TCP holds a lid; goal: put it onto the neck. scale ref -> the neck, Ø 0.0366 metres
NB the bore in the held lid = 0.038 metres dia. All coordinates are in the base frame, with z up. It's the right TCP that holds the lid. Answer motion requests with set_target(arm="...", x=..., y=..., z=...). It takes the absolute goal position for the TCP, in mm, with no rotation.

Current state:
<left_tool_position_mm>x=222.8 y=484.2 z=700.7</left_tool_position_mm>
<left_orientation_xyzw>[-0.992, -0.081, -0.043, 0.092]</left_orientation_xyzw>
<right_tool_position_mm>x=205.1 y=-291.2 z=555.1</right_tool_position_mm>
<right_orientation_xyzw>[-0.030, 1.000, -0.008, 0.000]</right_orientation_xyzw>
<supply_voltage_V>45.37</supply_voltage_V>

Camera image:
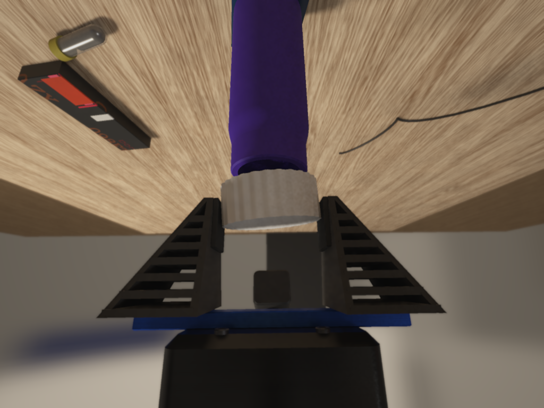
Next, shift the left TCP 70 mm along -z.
set_target(arm="left", x=222.8, y=484.2, z=630.7)
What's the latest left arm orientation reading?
[-0.992, -0.081, -0.043, 0.092]
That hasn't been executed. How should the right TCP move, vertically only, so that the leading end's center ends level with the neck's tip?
set_target(arm="right", x=205.1, y=-291.2, z=548.0)
